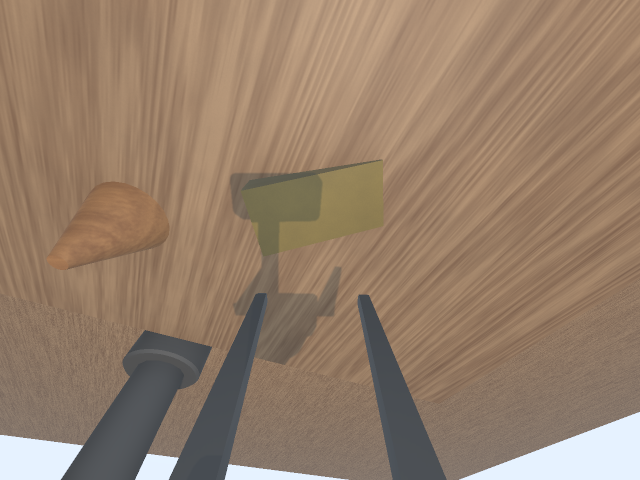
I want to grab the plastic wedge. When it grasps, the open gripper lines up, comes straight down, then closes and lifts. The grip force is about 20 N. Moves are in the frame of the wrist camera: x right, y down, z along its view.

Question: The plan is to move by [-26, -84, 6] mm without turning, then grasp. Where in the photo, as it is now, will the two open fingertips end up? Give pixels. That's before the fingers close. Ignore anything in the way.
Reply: [231, 173] and [319, 176]

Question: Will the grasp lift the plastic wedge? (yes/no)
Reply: no
